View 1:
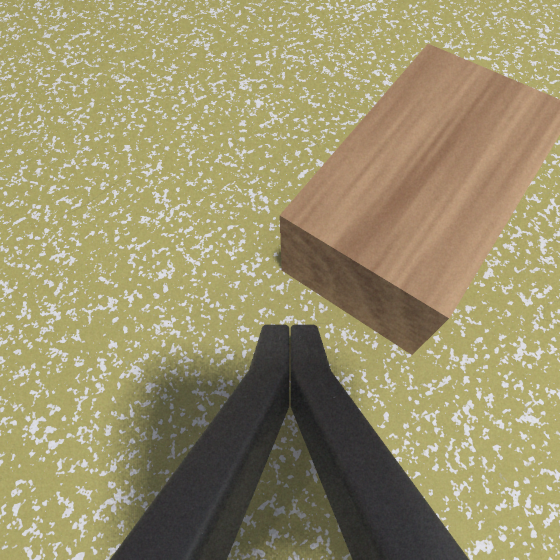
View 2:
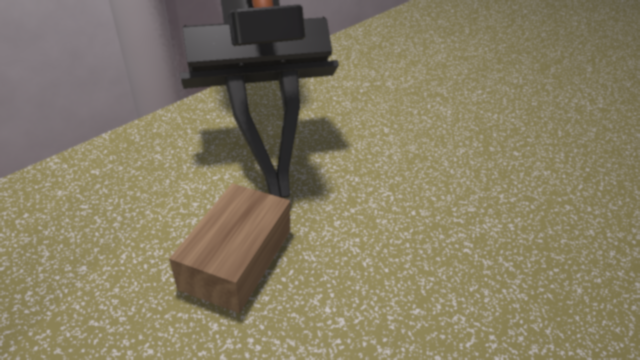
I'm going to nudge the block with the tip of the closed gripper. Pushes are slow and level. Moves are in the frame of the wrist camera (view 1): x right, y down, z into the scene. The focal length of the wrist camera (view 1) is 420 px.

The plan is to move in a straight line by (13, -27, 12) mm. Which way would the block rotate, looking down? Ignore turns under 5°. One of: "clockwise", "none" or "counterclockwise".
clockwise
